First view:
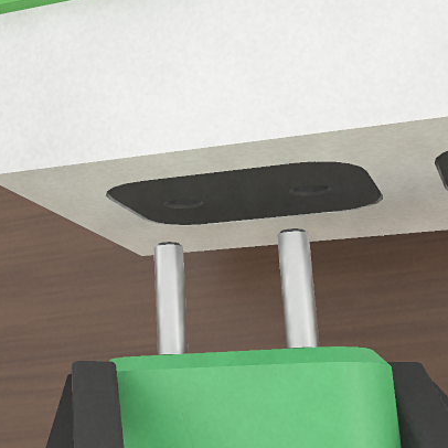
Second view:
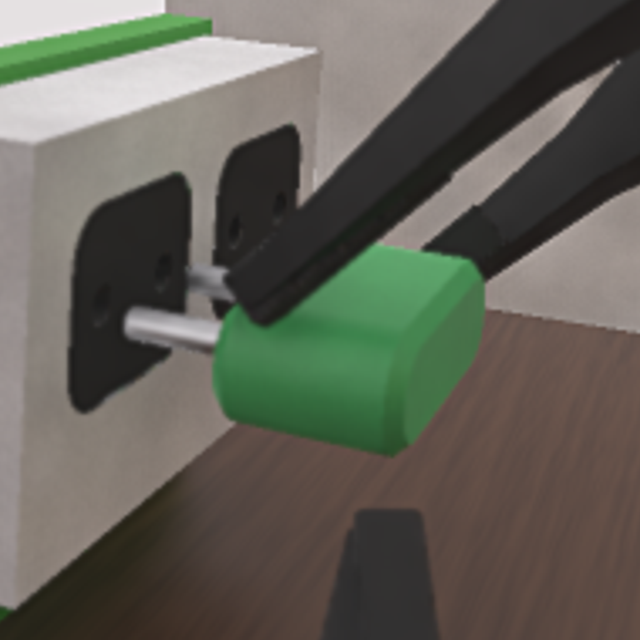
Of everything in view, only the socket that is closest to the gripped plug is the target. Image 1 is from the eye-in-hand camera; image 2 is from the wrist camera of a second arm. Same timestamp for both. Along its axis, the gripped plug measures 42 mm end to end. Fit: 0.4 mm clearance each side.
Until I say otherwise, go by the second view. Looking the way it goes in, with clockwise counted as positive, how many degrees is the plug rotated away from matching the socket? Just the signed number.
-3.7
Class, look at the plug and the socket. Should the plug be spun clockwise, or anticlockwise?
clockwise
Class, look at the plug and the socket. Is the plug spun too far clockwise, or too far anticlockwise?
anticlockwise
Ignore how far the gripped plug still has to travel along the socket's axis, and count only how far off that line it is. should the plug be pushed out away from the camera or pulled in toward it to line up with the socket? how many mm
pushed out away from the camera, 2.7 mm
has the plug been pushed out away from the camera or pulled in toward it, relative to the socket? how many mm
pulled in toward the camera, 2.7 mm
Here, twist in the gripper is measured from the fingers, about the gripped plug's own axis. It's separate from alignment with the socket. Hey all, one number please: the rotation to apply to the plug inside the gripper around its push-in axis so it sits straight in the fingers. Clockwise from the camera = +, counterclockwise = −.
29.4°
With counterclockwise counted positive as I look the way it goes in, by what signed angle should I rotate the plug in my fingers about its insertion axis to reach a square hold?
-29.4°
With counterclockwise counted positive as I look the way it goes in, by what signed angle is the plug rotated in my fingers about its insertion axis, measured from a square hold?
29.4°
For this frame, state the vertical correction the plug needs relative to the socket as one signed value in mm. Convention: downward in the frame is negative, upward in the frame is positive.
+0.8 mm
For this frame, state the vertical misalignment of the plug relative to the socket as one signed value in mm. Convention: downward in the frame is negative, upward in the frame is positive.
-0.8 mm
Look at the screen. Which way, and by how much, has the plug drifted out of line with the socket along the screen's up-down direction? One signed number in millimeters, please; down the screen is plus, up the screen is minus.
+0.8 mm
